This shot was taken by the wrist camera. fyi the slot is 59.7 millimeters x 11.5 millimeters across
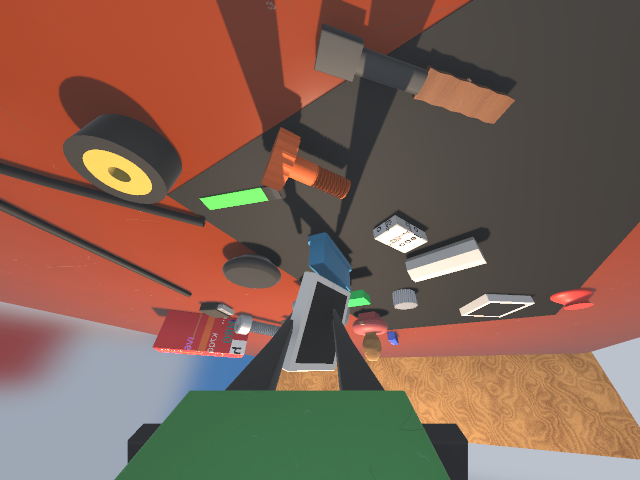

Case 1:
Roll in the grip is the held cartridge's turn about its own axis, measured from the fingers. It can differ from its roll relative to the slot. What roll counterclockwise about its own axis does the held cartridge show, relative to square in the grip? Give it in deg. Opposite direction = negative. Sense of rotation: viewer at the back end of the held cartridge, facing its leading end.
34

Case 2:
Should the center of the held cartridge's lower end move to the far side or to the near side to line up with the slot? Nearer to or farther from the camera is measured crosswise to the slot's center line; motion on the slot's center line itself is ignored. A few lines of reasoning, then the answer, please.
Leading end at [330, 282], slot at [331, 279]
Gap along the axis ≈ 6.7 mm
Pushed straight in, it lands at [330, 275]
Its miss has a component of 4.2 px to the near side
Scale that way ≈ 0.5 px/mm
Offset = 4.2 / 0.5 = 8.4 mm
Answer: far side

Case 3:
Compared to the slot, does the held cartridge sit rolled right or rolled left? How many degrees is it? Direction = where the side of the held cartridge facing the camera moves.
7 deg left

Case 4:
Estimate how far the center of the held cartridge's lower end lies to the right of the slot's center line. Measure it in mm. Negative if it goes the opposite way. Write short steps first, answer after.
Leading end at [330, 282], slot at [331, 279]
Gap along the axis ≈ 6.7 mm
Pushed straight in, it lands at [330, 275]
Its miss has a component of 1.3 px left
Scale that way ≈ 1.15 px/mm
Offset = 1.3 / 1.15 = 1.1 mm
Answer: -1.1

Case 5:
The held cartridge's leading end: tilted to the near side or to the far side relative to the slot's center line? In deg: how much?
14 deg to the near side

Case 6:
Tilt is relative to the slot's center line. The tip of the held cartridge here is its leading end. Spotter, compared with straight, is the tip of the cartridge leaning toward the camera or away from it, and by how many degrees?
Toward the camera, 14°
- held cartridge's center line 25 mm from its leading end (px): [322, 313]
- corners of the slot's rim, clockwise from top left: [310, 265], [323, 263], [349, 290], [338, 292]
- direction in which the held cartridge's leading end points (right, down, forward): [0.25, -0.89, 0.37]
